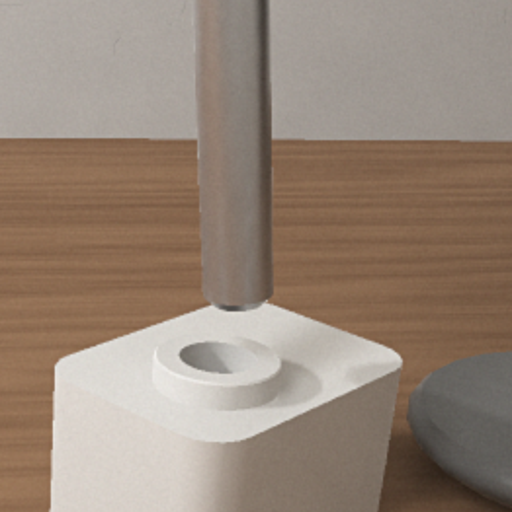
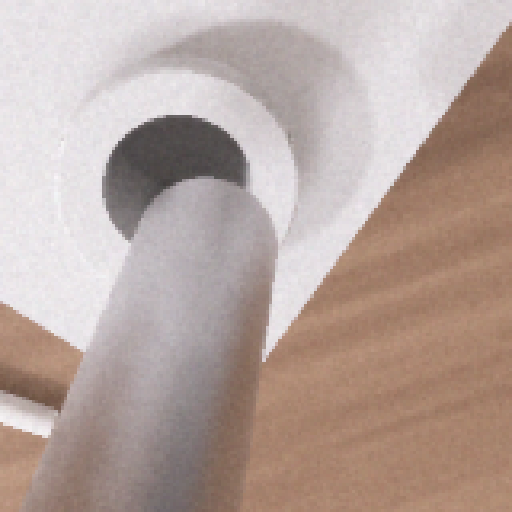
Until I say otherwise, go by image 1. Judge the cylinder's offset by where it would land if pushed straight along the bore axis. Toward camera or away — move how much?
1.4 mm away from the camera.

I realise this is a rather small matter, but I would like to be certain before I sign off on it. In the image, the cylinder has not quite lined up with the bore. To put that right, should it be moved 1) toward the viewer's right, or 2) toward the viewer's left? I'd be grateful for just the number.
2

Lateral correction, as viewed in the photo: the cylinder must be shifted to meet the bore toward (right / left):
Left

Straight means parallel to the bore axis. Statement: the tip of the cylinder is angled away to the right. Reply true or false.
true

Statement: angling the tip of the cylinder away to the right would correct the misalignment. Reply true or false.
false
